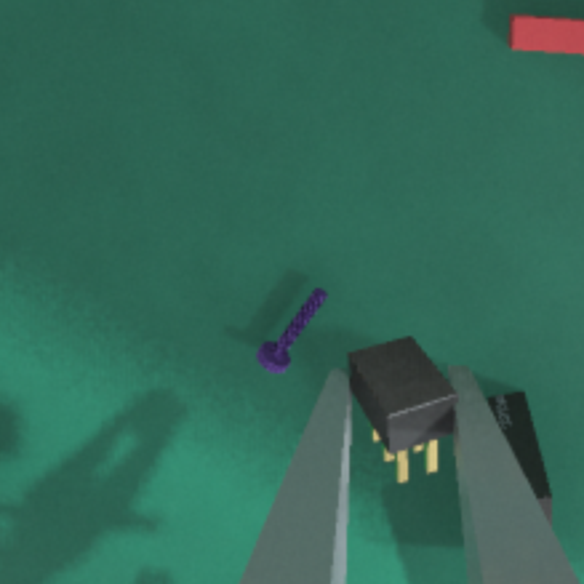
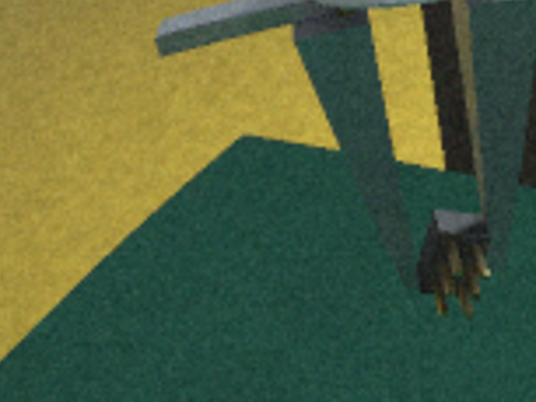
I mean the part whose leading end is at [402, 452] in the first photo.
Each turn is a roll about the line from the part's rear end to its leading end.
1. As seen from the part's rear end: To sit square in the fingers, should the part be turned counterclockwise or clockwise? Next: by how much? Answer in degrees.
clockwise, 23°
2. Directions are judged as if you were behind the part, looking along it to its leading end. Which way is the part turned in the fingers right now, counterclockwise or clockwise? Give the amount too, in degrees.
counterclockwise, 23°
